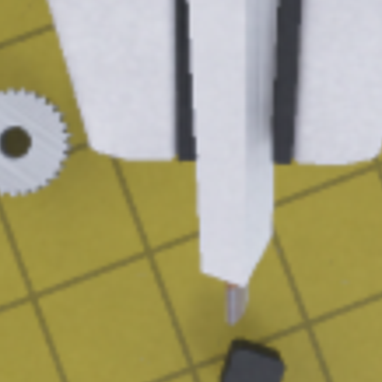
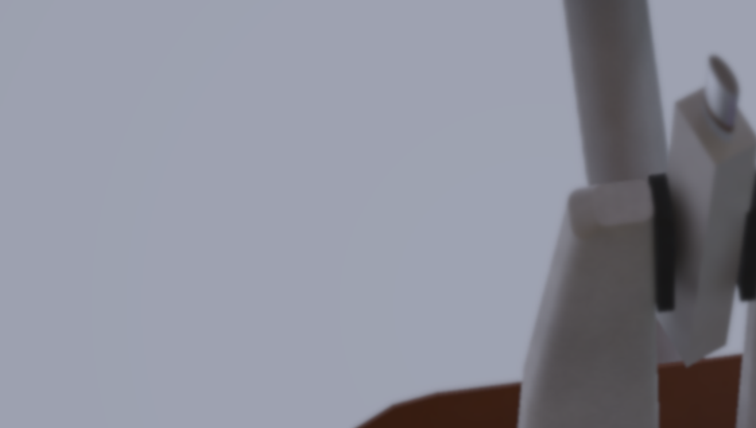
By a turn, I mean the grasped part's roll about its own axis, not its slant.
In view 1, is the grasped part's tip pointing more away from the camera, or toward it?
Away

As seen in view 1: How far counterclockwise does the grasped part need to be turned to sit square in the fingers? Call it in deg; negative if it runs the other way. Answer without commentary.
22
